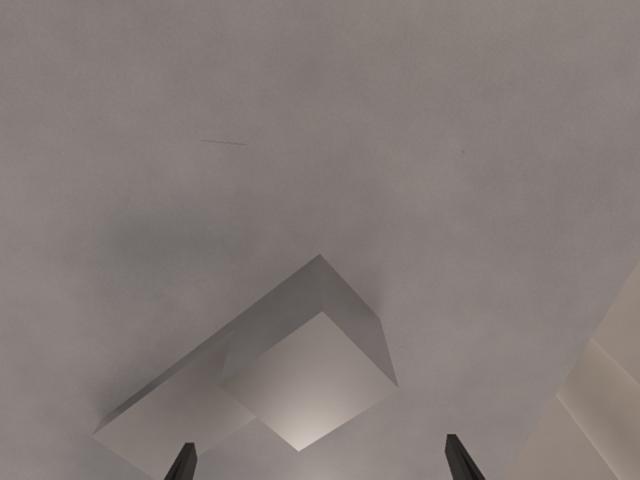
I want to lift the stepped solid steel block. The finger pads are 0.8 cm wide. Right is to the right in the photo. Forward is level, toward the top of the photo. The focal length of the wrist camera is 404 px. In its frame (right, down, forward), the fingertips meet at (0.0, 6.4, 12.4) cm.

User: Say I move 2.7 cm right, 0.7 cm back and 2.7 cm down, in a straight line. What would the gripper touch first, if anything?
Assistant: The stepped solid steel block
